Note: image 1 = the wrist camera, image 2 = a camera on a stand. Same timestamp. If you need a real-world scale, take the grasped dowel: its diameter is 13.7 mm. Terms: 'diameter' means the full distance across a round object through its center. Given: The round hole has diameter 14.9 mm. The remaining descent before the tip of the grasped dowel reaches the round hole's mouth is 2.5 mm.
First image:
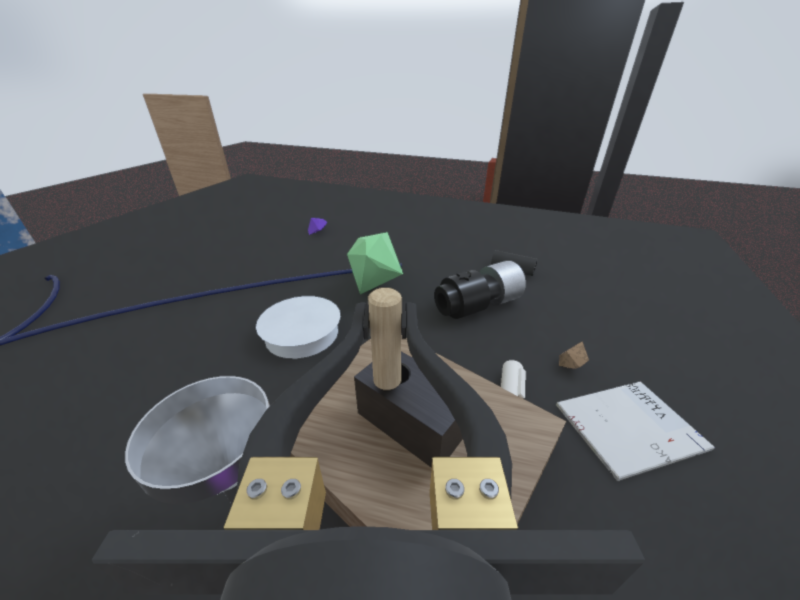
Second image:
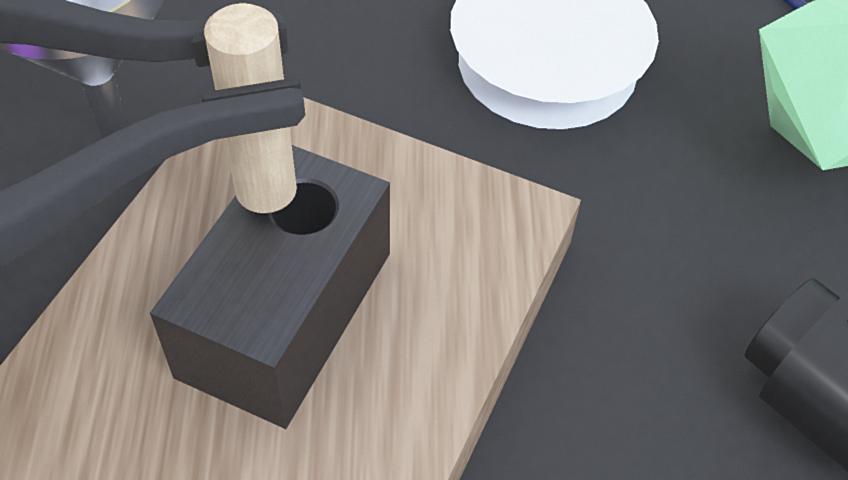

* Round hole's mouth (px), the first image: (395, 372)
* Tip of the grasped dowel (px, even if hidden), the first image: (387, 380)
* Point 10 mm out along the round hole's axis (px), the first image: (395, 358)
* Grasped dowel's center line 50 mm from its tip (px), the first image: (384, 296)
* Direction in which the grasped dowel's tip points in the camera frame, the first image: [0.00, 0.83, 0.56]
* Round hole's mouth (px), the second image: (303, 206)
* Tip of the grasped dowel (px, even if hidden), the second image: (266, 192)
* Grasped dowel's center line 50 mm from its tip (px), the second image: (240, 27)
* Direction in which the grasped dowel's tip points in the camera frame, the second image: [-0.03, 0.58, 0.81]
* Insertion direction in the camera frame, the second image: [-0.03, 0.58, 0.81]
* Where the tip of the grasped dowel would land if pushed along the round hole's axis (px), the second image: (267, 198)
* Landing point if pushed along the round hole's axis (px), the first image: (387, 384)
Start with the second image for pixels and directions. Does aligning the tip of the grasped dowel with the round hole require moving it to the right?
Yes
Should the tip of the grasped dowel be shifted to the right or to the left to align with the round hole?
Right
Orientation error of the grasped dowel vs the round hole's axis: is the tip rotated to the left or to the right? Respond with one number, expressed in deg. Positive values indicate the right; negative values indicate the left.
0
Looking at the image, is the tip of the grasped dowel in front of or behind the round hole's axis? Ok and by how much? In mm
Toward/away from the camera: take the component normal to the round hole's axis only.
Behind, 3.4 mm
